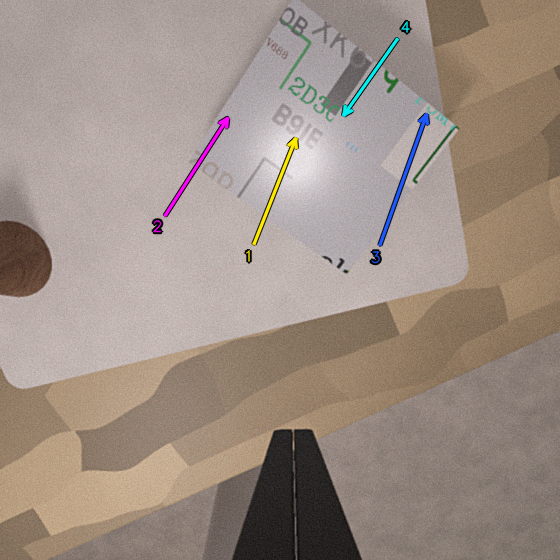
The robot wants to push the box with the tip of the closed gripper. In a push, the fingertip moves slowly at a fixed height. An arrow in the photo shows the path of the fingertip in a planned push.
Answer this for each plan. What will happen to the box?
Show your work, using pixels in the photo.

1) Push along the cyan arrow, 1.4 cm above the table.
Center of mass: [320, 146]
Path: [397, 39] to [343, 114]
Looking along the push, its line passes 0.1 cm left of the center of mass.
That leaves almost no lever to turn it.
Answer: It slides along with almost no turn.
